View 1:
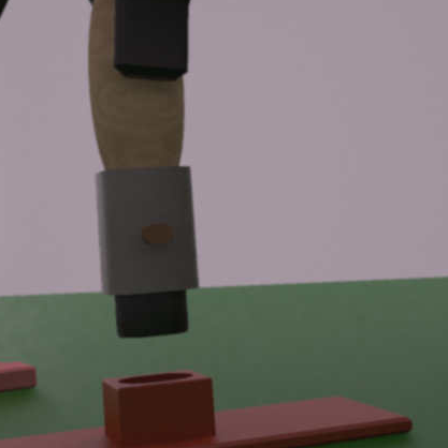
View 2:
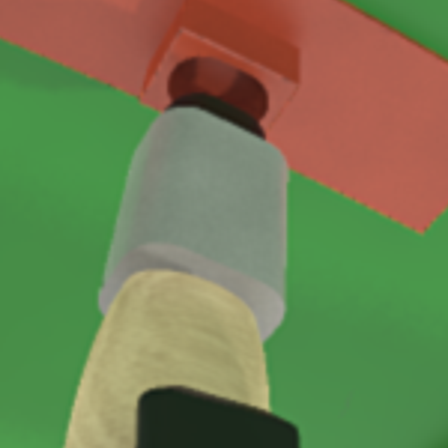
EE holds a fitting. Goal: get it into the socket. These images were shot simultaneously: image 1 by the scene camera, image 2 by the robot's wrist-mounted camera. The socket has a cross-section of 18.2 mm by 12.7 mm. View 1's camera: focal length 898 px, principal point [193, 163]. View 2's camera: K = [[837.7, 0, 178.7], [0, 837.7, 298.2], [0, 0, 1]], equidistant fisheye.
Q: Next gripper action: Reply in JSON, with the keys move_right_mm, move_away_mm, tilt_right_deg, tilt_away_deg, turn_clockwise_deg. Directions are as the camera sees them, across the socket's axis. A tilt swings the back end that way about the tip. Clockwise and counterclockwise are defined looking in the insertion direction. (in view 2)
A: {"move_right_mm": 0.0, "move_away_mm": 0.0, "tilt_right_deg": 0, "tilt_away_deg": 0, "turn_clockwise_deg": -1}
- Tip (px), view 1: [153, 334]
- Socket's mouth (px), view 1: [155, 378]
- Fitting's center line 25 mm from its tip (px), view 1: [146, 229]
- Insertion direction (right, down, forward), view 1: [0.07, 0.99, -0.09]
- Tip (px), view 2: [214, 129]
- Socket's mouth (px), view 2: [218, 94]
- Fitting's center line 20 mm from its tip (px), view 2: [203, 209]
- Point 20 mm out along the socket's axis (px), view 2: [209, 165]
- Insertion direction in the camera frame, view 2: [0.10, -0.72, 0.68]
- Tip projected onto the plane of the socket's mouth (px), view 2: [218, 94]
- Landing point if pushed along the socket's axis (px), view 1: [155, 378]
